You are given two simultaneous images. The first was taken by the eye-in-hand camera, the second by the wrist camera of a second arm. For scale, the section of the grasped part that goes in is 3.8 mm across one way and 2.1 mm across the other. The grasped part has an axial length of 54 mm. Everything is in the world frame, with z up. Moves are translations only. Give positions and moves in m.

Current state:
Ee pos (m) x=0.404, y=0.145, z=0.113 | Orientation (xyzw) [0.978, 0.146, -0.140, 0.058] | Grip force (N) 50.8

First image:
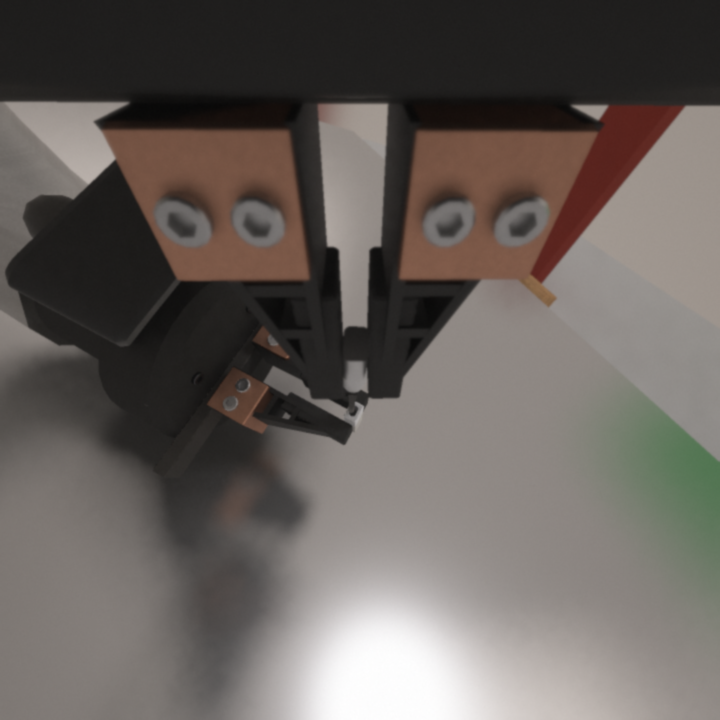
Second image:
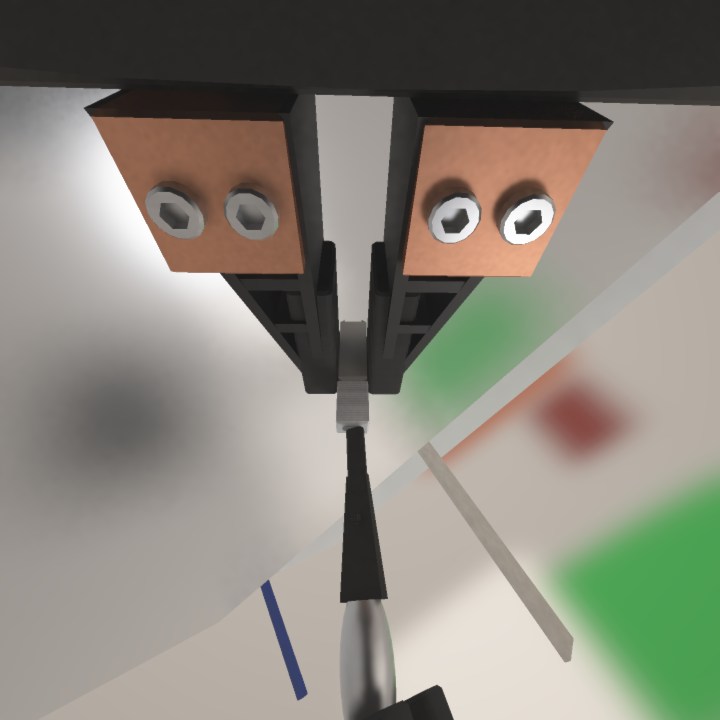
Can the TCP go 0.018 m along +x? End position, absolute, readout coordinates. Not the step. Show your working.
Now at x=0.404, y=0.145, z=0.113
Move by x=0.018, y=0.000, z=0.000
x: 0.404 + 0.018 = 0.422
y: 0.145 + 0.000 = 0.145
z: 0.113 + 0.000 = 0.113
Answer: x=0.422, y=0.145, z=0.113
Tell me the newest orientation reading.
[0.978, 0.146, -0.140, 0.058]
